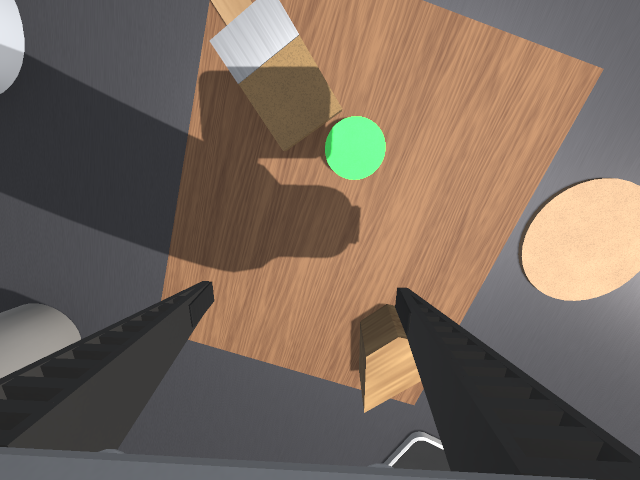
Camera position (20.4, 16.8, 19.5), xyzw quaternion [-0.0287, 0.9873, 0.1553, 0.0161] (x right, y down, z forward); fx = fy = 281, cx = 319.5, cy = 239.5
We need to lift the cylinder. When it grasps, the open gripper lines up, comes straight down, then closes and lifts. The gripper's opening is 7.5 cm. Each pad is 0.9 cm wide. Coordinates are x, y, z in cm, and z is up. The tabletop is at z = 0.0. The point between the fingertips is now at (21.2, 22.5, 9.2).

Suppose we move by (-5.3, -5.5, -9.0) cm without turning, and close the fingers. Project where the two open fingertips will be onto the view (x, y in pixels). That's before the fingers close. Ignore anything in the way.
(343, 155) and (459, 157)

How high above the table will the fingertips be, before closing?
0.2 cm

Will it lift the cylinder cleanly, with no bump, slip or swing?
No.

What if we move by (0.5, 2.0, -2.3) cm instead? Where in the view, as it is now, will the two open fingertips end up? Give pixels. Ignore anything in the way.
(224, 305) and (371, 310)

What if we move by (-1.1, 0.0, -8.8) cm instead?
(278, 233) and (384, 235)

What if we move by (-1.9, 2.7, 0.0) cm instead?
(260, 349) and (432, 356)

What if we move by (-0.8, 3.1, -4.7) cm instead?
(261, 300) and (385, 304)
